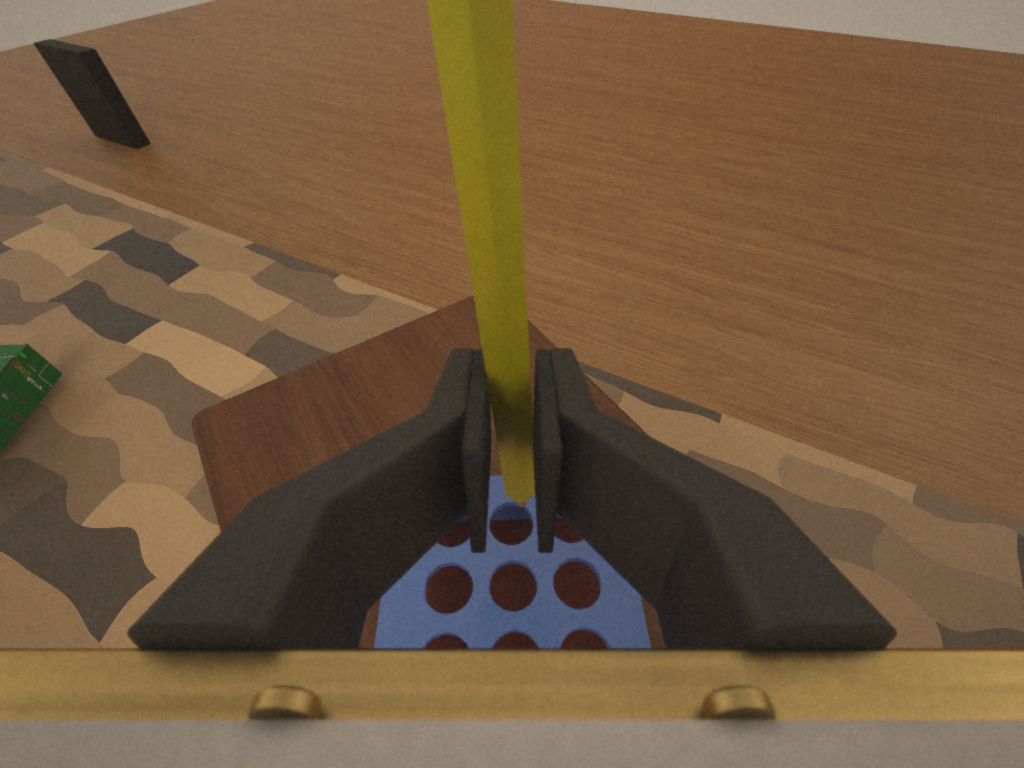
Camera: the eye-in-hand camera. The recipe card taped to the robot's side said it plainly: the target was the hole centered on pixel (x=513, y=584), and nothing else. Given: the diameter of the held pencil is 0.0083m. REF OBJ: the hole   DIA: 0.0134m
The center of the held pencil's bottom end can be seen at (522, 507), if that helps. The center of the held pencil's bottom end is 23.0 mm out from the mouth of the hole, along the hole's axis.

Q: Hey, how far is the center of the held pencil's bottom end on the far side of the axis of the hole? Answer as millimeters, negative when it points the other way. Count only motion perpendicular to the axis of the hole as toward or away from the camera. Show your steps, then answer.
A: Lower end at (522, 507), hole at (513, 584)
Gap along the axis ≈ 23.0 mm
Pushed straight in, it lands at (521, 540)
Its miss has a component of 44.4 px away from the camera
Scale that way ≈ 3.56 px/mm
Offset = 44.4 / 3.56 = 12.5 mm
So: +12.5

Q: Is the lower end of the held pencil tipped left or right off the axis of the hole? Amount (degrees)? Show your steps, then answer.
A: Lower end at (522, 507)
50 mm back along its center line: (509, 378)
If it were straight, that would be at (527, 381)
The difference has a component of 18.5 px left
At about 5.82 px/mm, that's 18.5 / 5.82 = 3.2 mm
Its rear end leans asin(3.2 / 50) = 4° that way, so its lower end points right
So: right, 4 deg

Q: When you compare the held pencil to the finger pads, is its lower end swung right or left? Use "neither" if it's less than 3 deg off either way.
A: right

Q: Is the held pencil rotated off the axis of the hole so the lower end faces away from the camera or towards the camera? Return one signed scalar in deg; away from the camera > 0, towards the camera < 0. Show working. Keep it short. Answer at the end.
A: Lower end at (522, 507)
50 mm back along its center line: (509, 378)
If it were straight, that would be at (527, 381)
The difference has a component of 3.5 px away from the camera
At about 4.44 px/mm, that's 3.5 / 4.44 = 0.8 mm
Its rear end leans asin(0.8 / 50) = 1° that way, so its lower end points towards the camera
So: -1

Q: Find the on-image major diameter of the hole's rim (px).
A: 51 px

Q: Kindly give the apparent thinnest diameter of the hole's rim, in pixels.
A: 48 px

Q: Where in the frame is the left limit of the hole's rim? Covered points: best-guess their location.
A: (489, 583)

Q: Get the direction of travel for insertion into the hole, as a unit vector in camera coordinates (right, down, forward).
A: [0.00, 0.64, 0.77]

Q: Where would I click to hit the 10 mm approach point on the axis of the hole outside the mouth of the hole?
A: (513, 573)

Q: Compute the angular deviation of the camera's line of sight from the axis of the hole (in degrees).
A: 16 deg

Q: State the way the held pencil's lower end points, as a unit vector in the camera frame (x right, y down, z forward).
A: [0.06, 0.65, 0.76]
